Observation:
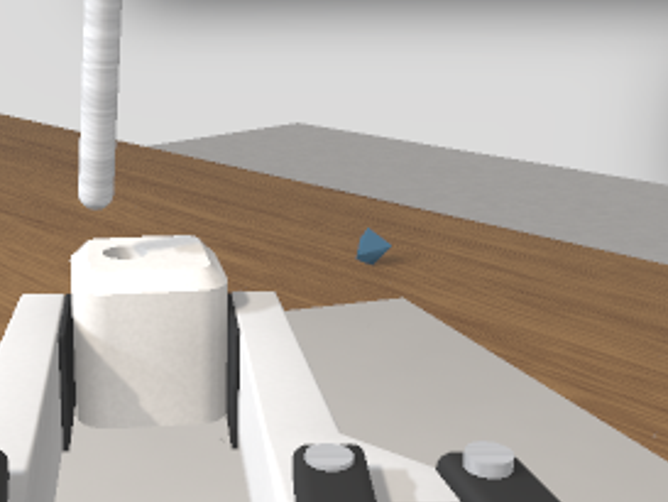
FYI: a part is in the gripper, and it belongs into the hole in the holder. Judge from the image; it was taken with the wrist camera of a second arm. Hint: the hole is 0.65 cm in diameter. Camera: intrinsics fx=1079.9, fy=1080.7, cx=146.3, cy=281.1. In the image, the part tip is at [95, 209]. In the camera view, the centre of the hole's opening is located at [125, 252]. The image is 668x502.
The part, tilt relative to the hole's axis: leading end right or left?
Left
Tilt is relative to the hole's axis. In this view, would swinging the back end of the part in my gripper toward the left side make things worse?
No
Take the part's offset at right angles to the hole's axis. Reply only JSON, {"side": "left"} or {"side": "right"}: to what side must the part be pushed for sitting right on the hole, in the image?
{"side": "right"}
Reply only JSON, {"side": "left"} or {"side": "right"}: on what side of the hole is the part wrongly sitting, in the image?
{"side": "left"}
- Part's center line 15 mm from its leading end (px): [99, 101]
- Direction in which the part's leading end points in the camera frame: [-0.05, 0.94, 0.34]
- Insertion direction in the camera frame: [0.01, 0.95, 0.32]
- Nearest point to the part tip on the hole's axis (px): [124, 207]
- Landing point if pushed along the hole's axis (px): [96, 254]
